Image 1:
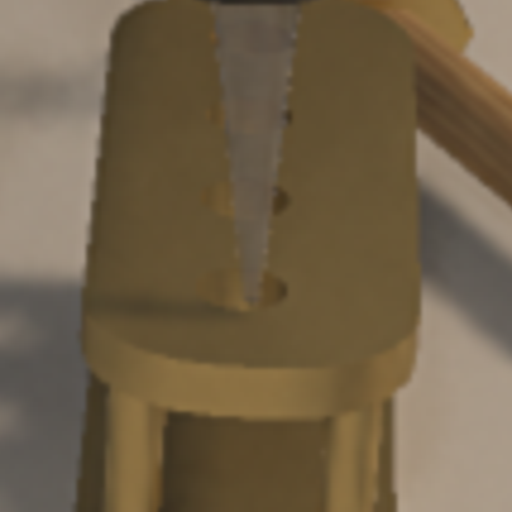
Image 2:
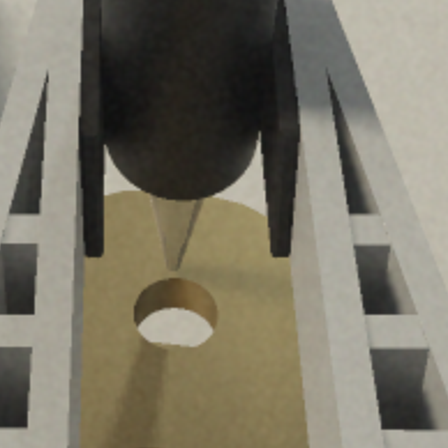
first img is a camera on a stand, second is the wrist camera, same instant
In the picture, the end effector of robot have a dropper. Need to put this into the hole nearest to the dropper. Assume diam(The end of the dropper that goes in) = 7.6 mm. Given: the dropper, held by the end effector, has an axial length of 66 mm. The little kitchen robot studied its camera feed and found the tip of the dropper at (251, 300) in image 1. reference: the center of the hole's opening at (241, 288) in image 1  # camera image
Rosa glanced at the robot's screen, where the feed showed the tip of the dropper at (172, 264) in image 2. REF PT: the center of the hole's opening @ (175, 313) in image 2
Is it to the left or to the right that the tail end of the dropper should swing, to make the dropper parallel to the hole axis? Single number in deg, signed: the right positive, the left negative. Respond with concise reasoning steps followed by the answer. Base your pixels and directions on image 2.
Lower end at (172, 264)
30 mm back along its center line: (181, 117)
If it were straight, that would be at (175, 49)
The difference has a component of 6.9 px to the right
At about 11.6 px/mm, that's 6.9 / 11.6 = 0.6 mm
Its tail end leans asin(0.6 / 30) = 1° that way, so its lower end points to the left
Answer: -1
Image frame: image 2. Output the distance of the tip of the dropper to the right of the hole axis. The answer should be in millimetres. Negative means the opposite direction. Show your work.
Lower end at (172, 264), hole at (175, 313)
Gap along the axis ≈ 1.3 mm
Pushed straight in, it lands at (172, 272)
Its miss has a component of 3.5 px to the left
Scale that way ≈ 10.13 px/mm
Offset = 3.5 / 10.13 = 0.3 mm
Answer: -0.3
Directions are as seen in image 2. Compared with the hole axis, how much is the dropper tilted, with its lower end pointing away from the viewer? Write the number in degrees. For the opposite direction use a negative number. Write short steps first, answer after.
Lower end at (172, 264)
30 mm back along its center line: (181, 117)
If it were straight, that would be at (175, 49)
The difference has a component of 61.0 px toward the viewer
At about 8.42 px/mm, that's 61.0 / 8.42 = 7.2 mm
Its tail end leans asin(7.2 / 30) = 14° that way, so its lower end points away from the viewer
Answer: 14
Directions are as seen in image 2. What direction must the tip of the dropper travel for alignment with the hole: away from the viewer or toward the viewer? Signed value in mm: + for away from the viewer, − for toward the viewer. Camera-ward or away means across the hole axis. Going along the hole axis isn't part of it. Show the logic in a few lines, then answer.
Image 2: lower end at (172, 264), hole at (175, 313)
Image 1: lower end at (251, 300), hole at (241, 288)
Let g be the gap along the axis, d the offset away from image 2's camera, and s the offset to the right in image 2
s ≈ -0.3 mm
In image 2 it looks 4.7 mm out along the axis: 0.58 g + 0.81 d = 4.7
In image 1 it looks -1.0 mm out along the axis: 0.89 g - 0.44 d - 0.05 s = -1.0
Solving: g = 1.3 mm, d = 4.9 mm
Answer: -4.9
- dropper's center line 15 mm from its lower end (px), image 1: (254, 132)
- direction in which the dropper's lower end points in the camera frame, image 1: [0.01, 0.95, 0.31]
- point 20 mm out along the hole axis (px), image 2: (177, 177)
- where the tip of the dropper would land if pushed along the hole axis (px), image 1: (250, 313)
